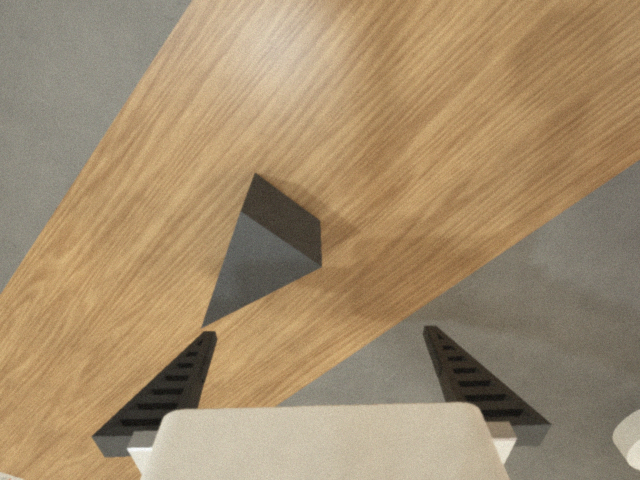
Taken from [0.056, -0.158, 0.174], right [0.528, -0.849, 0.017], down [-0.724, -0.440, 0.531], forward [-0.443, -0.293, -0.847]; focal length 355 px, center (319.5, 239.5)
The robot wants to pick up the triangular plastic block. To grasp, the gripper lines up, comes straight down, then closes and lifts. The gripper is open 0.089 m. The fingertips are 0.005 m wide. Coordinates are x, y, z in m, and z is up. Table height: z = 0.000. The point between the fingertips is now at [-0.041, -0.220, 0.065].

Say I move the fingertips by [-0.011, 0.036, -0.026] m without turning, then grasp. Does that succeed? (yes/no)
yes

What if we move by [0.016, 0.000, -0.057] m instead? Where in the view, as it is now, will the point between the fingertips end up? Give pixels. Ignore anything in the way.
[333, 236]

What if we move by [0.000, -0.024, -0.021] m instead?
[360, 318]

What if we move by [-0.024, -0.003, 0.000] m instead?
[297, 367]

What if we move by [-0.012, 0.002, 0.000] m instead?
[302, 347]

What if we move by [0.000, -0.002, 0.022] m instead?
[326, 379]

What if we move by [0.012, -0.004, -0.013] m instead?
[341, 296]
